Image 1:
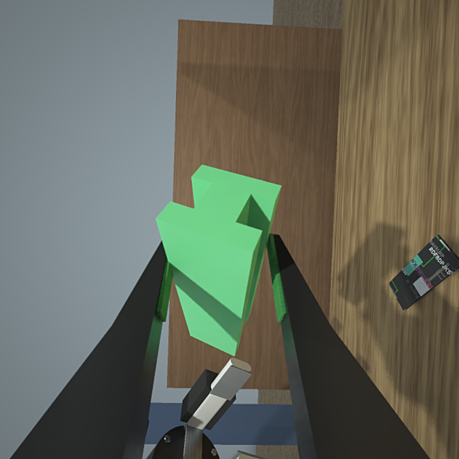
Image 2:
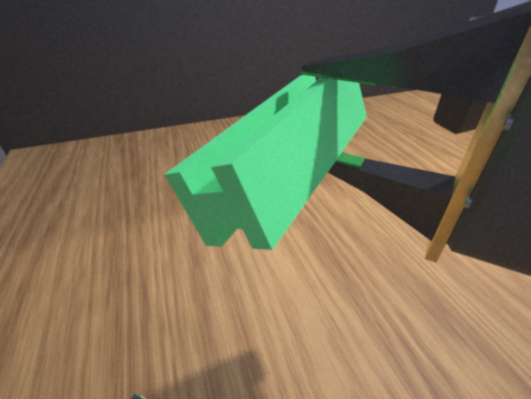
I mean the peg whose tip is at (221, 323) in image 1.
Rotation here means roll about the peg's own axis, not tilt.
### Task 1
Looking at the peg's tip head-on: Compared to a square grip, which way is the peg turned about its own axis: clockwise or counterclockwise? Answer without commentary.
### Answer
Counterclockwise
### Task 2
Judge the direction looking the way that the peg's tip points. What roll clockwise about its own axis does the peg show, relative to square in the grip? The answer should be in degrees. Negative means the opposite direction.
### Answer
23
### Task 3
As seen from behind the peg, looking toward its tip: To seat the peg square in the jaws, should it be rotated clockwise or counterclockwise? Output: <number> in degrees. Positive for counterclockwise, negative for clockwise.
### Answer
23
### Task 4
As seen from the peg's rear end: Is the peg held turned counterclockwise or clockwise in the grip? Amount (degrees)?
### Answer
23 deg clockwise
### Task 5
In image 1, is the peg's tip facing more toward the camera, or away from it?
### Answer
Away
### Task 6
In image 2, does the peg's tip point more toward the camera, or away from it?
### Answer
Toward
